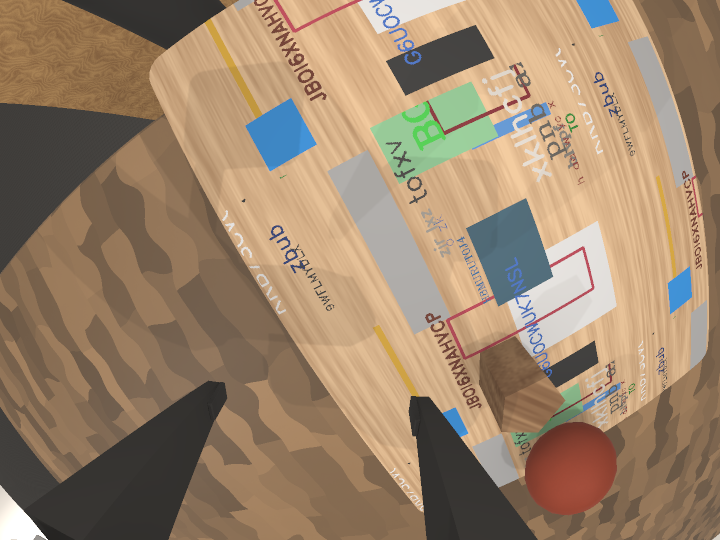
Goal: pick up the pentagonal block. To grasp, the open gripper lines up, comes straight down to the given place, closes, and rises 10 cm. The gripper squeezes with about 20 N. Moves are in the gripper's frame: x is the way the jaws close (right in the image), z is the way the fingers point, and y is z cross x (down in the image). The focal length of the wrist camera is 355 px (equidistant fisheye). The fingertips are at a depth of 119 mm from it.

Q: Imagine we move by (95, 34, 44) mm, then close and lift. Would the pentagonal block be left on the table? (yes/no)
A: no

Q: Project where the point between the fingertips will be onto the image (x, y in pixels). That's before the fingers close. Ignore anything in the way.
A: (505, 400)

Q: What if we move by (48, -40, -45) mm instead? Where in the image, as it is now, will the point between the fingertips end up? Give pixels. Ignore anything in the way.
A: (523, 382)

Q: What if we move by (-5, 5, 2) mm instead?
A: (303, 405)

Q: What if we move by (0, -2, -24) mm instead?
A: (305, 439)

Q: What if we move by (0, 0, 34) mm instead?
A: (325, 352)

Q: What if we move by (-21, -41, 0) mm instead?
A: (249, 286)

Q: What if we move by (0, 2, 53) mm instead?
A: (329, 337)

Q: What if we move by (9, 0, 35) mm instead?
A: (344, 352)

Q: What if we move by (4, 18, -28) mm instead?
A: (319, 493)
